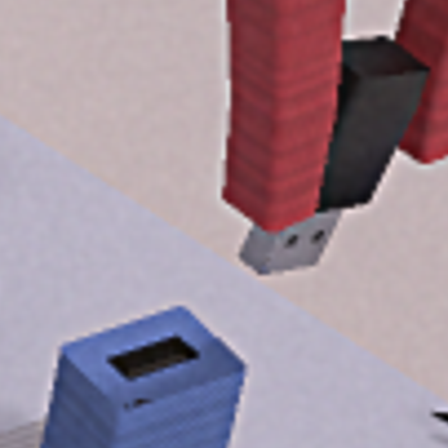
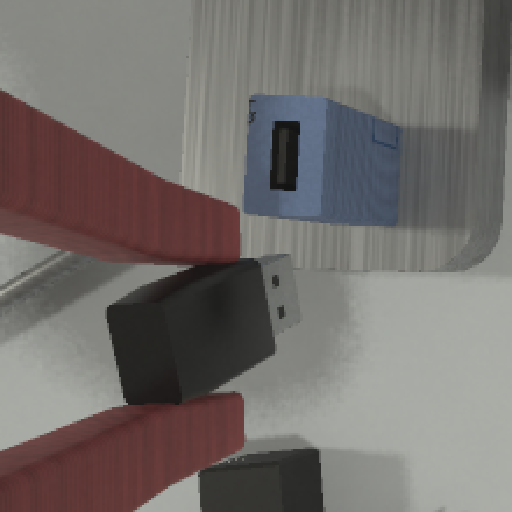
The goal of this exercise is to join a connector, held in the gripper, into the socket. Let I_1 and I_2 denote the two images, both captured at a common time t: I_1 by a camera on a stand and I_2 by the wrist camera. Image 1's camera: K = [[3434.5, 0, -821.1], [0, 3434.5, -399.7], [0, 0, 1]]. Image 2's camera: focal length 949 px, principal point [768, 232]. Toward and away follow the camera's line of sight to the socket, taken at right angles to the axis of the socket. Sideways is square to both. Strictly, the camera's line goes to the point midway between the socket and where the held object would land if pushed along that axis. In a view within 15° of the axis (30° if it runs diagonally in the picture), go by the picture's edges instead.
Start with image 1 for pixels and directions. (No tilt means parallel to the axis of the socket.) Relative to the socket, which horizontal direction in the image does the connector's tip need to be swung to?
Right
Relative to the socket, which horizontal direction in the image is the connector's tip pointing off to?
Left
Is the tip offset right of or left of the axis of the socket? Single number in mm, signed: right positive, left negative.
+12.7
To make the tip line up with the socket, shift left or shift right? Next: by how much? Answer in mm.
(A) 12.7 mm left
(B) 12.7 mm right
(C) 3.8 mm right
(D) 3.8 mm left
A
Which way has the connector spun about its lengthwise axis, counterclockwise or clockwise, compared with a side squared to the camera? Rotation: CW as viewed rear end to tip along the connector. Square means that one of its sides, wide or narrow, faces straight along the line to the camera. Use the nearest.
clockwise
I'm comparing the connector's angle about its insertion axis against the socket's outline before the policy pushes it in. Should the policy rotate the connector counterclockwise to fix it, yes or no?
No.
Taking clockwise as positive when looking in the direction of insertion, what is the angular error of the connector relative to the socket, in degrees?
-5°
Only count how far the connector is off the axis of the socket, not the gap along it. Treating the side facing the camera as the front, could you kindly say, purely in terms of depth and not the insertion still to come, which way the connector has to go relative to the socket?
Toward the front
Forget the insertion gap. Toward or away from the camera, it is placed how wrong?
Too far away from the camera
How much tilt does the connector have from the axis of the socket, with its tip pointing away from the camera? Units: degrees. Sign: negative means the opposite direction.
-10
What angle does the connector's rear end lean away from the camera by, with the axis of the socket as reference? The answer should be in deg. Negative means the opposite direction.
+10
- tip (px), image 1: [276, 261]
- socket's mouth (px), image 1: [153, 357]
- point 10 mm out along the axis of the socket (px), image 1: [166, 300]
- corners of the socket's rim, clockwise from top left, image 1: [105, 358], [178, 334], [201, 356], [128, 381]
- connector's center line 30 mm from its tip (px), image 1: [363, 83]
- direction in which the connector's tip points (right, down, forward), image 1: [-0.26, 0.88, 0.41]
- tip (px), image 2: [284, 288]
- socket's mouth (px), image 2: [284, 155]
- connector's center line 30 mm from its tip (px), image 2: [166, 344]
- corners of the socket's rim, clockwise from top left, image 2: [273, 120], [300, 121], [296, 190], [269, 189]
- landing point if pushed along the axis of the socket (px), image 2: [301, 287]
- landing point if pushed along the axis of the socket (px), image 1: [268, 293]
